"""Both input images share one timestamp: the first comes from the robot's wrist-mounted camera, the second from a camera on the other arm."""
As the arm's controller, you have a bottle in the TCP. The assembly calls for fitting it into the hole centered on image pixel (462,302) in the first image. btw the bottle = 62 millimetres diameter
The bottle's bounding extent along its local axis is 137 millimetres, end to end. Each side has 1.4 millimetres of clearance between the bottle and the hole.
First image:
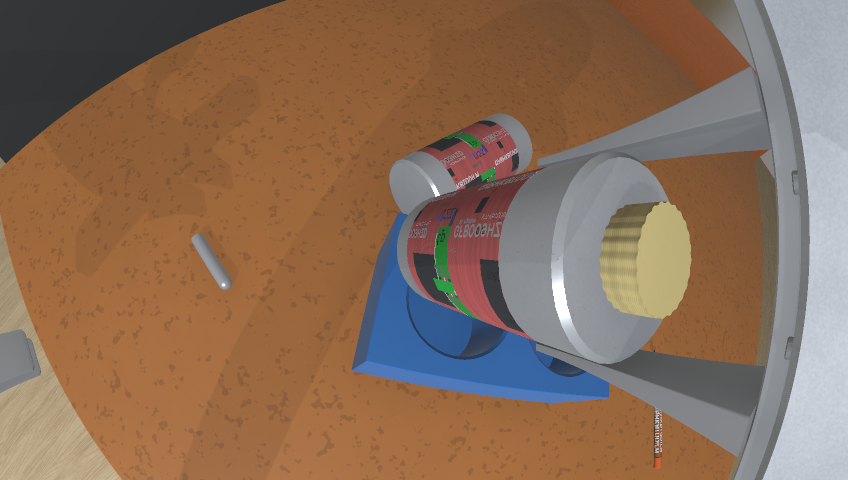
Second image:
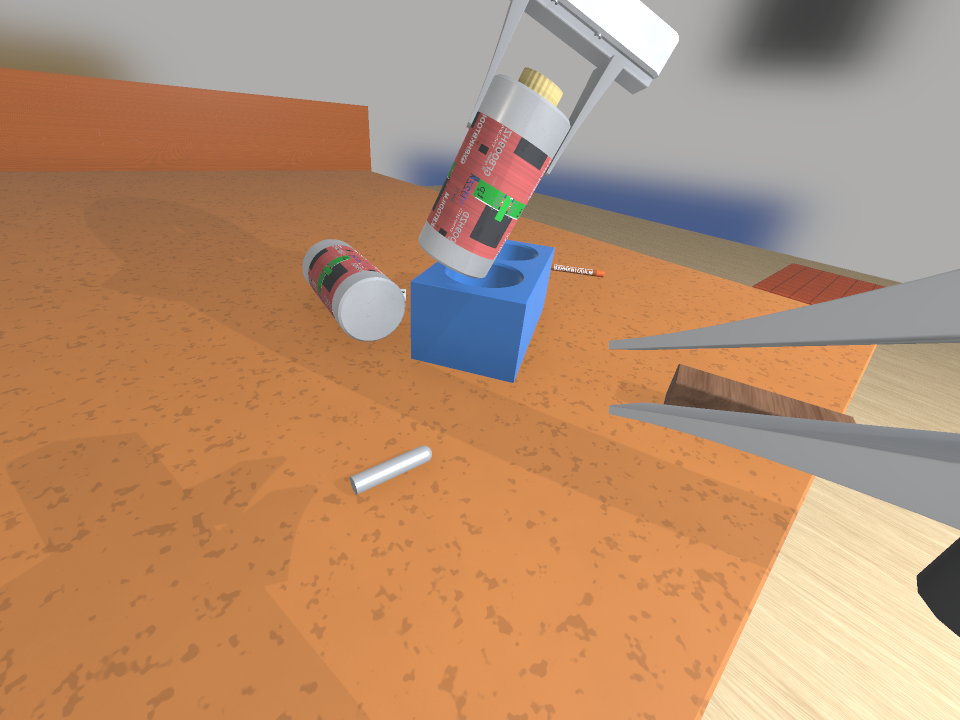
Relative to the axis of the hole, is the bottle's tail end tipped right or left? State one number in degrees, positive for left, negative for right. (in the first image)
-6
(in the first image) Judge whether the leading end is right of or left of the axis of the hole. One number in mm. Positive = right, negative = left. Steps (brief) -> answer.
Leading end at (447, 249), hole at (462, 302)
Gap along the axis ≈ 12.9 mm
Pushed straight in, it lands at (439, 257)
Its miss has a component of 21.6 px left
Scale that way ≈ 1.57 px/mm
Offset = 21.6 / 1.57 = 13.8 mm
=> -13.8
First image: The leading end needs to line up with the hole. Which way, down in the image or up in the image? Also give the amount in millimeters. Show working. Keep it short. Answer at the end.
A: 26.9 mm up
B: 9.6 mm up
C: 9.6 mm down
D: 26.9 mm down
Leading end at (447, 249), hole at (462, 302)
Gap along the axis ≈ 12.9 mm
Pushed straight in, it lands at (439, 257)
Its miss has a component of 42.5 px up in the image
Scale that way ≈ 1.58 px/mm
Offset = 42.5 / 1.58 = 26.9 mm
=> D
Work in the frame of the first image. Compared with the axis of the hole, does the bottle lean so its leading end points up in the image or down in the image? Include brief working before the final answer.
Leading end at (447, 249)
50 mm back along its center line: (494, 251)
If it were straight, that would be at (485, 207)
The difference has a component of 39.0 px down in the image
At about 1.97 px/mm, that's 39.0 / 1.97 = 19.8 mm
Its tail end leans asin(19.8 / 50) = 23° that way, so its leading end points up in the image
=> up
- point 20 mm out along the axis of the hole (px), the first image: (476, 292)
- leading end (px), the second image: (451, 259)
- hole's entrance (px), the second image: (484, 272)
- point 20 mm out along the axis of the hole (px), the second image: (486, 249)
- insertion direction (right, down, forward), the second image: [-0.09, 0.85, 0.53]
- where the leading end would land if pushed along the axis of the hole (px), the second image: (451, 274)
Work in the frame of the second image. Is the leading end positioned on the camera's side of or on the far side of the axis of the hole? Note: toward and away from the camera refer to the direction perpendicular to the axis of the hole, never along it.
camera's side
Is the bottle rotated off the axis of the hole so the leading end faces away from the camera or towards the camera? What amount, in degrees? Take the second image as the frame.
towards, 4 degrees
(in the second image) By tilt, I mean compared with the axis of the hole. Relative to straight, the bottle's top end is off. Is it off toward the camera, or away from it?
away
